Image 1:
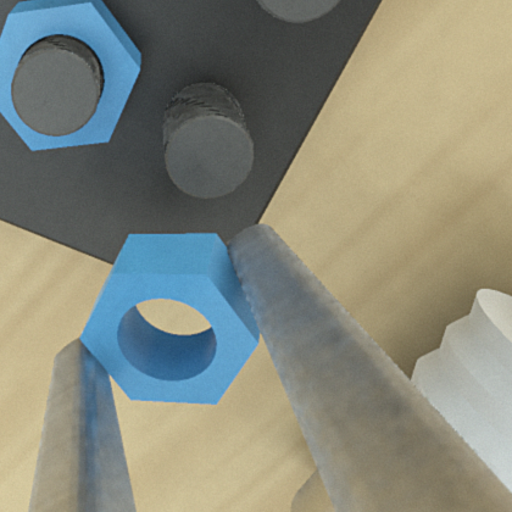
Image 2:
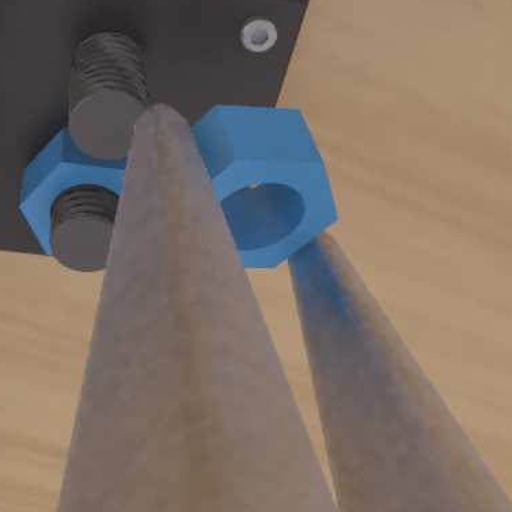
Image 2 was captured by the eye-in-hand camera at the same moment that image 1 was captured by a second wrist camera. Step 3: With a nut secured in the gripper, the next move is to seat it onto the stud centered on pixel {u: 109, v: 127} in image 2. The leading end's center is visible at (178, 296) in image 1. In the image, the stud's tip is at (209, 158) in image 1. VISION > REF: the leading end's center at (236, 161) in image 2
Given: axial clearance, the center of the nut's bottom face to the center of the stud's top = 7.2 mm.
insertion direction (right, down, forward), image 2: [-0.03, -0.58, 0.81]
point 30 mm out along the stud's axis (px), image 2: (111, 314)
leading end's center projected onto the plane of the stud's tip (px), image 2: (228, 125)
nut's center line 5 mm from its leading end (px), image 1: (171, 321)
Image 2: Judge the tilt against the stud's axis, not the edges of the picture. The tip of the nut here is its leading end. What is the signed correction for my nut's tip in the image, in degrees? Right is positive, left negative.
6°
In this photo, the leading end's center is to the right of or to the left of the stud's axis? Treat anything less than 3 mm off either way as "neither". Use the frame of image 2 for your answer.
right
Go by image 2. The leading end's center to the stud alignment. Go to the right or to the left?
left
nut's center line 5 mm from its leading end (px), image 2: (247, 193)
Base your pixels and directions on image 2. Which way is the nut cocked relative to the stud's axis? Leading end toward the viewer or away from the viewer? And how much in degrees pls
toward, 10 deg
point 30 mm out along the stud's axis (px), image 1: (232, 281)
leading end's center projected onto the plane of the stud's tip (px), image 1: (176, 268)
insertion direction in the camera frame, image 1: [0.09, -0.45, 0.89]
